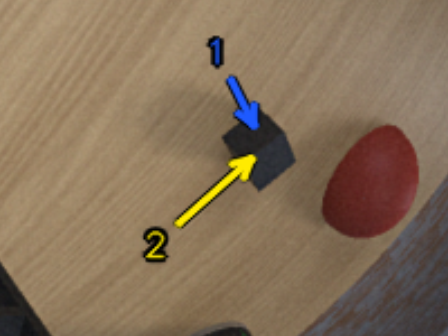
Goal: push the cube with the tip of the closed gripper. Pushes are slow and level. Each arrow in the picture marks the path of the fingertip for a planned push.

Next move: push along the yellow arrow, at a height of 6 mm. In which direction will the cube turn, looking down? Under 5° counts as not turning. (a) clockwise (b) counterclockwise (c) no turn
b
